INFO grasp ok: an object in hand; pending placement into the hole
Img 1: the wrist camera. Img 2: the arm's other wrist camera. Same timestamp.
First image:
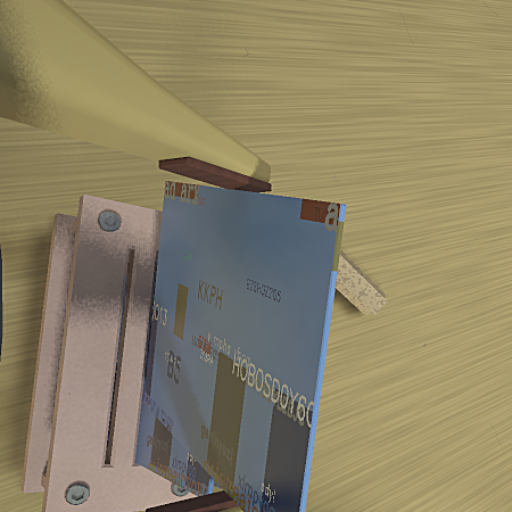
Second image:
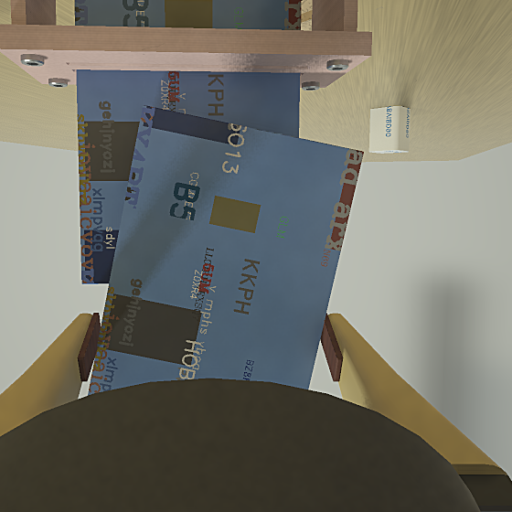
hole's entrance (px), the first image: [120, 355]
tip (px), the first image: [156, 294]
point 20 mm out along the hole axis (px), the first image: [142, 357]
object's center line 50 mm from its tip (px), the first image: [230, 338]
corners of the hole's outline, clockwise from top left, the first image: [129, 252], [135, 253], [111, 460], [105, 460]
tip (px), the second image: [253, 128]
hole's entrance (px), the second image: [190, 65]
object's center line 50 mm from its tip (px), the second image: [211, 328]
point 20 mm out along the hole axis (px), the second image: [190, 154]
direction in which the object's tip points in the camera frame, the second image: [0.20, -0.97, -0.09]
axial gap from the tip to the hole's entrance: 14 mm
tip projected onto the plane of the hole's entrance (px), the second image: [254, 69]
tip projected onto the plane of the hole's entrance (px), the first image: [140, 296]
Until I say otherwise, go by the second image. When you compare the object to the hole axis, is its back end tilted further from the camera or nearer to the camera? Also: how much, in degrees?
nearer, 1°
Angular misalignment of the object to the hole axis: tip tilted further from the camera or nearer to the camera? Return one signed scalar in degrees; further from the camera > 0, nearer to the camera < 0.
1
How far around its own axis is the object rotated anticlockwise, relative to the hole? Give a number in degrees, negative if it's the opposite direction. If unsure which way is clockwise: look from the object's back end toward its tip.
4
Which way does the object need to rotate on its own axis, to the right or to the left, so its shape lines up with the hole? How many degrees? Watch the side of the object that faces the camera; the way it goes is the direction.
right, 4°
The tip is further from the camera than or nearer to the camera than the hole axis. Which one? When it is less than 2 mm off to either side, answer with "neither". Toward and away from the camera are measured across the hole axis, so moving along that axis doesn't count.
further
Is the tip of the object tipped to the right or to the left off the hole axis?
right
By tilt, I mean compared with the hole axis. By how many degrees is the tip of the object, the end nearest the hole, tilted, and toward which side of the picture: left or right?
12° to the right
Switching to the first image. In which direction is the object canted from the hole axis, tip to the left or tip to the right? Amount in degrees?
right, 1°
